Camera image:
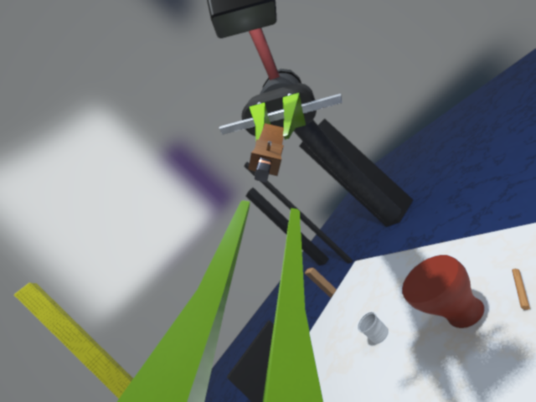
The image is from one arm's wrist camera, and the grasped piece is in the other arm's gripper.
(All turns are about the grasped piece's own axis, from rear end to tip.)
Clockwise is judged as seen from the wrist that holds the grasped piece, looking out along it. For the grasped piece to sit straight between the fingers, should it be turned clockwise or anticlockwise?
Clockwise

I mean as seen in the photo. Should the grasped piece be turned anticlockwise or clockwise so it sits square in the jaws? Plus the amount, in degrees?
Anticlockwise, 27°
